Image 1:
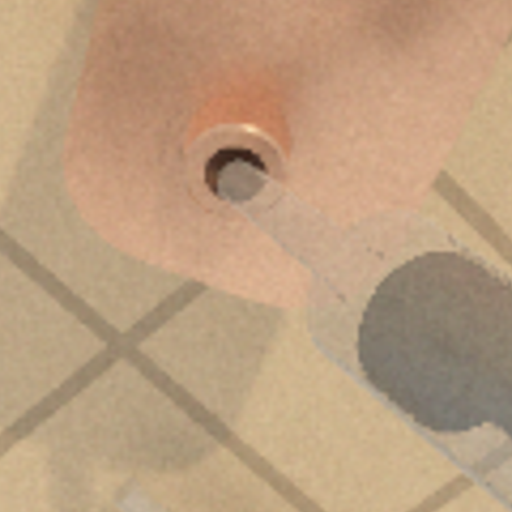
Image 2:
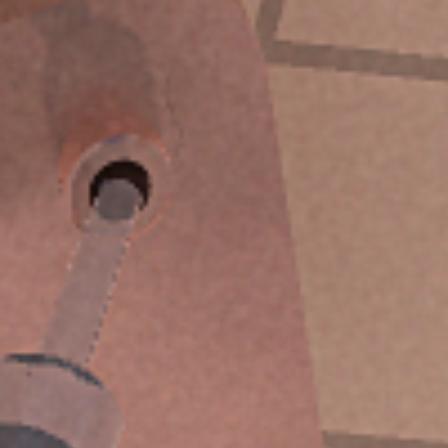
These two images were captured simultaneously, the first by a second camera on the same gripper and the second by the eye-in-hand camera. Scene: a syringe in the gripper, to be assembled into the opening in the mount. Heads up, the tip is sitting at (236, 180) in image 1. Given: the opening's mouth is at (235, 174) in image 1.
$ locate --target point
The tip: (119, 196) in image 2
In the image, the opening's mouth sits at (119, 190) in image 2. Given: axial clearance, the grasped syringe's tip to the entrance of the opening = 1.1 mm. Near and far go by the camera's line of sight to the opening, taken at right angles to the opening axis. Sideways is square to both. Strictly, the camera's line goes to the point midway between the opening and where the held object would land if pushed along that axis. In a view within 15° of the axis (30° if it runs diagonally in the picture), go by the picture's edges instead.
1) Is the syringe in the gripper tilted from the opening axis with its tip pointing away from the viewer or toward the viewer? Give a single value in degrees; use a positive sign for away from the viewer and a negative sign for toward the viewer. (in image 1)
8
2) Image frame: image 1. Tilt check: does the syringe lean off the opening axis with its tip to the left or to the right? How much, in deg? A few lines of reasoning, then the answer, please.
Tip at (236, 180)
30 mm back along its center line: (420, 321)
If it were straight, that would be at (218, 374)
The difference has a component of 197.6 px to the right
At about 13.65 px/mm, that's 197.6 / 13.65 = 14.5 mm
Its back end leans asin(14.5 / 30) = 29° that way, so its tip points to the left
=> left, 29°
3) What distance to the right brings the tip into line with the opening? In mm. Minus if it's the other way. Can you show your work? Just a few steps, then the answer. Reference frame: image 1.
Tip at (236, 180), opening at (235, 174)
Gap along the axis ≈ 1.1 mm
Pushed straight in, it lands at (237, 175)
Its miss has a component of 1.5 px to the right
Scale that way ≈ 11.83 px/mm
Offset = 1.5 / 11.83 = 0.1 mm
=> -0.1
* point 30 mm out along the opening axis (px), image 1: (217, 365)
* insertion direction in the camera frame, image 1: [-0.01, -0.56, 0.83]
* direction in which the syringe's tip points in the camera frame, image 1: [-0.51, -0.43, 0.75]
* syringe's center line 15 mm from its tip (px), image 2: (73, 328)
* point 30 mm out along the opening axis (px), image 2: (171, 347)
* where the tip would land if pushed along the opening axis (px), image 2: (118, 191)
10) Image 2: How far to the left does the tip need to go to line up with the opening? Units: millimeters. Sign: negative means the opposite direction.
-0.1
